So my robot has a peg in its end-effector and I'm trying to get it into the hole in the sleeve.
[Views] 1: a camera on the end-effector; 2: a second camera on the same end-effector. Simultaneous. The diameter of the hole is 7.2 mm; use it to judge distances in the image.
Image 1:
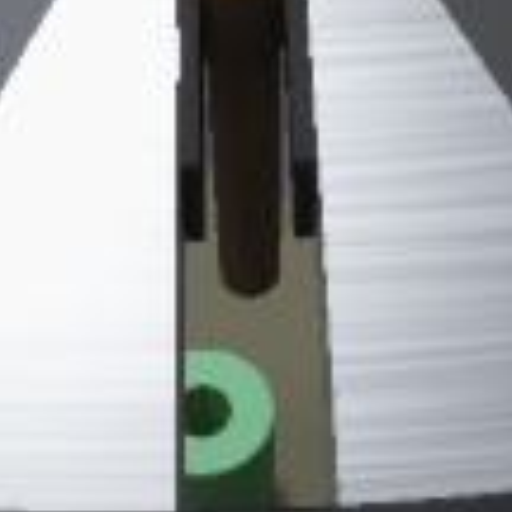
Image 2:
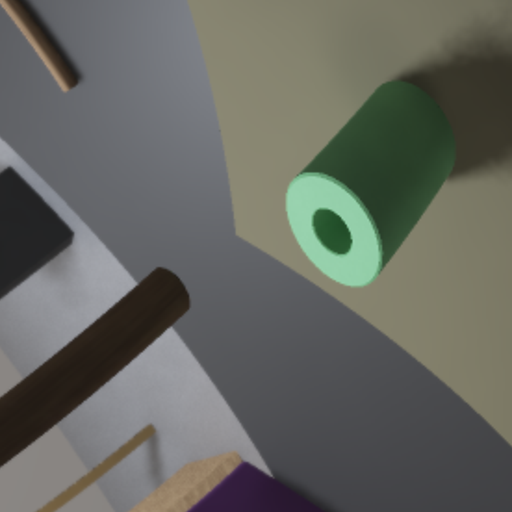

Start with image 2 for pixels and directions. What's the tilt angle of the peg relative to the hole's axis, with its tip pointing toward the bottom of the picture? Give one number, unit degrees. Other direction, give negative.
-1.0
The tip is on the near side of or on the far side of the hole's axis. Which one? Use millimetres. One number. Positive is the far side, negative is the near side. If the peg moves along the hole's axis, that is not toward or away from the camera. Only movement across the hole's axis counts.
2.3
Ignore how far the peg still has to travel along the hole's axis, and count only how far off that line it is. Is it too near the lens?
No
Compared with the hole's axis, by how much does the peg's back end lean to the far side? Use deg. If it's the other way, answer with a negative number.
-1.6
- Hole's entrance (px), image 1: x=202, y=411
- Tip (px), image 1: x=250, y=272
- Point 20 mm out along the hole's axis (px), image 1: x=196, y=352
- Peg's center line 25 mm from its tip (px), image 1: x=247, y=174
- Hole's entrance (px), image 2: x=331, y=232
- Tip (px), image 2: x=173, y=288
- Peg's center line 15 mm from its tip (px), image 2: x=93, y=358
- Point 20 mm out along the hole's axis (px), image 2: x=252, y=316
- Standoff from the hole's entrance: 25.9 mm
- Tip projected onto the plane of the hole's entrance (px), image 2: x=282, y=186
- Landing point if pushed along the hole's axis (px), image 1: x=252, y=356
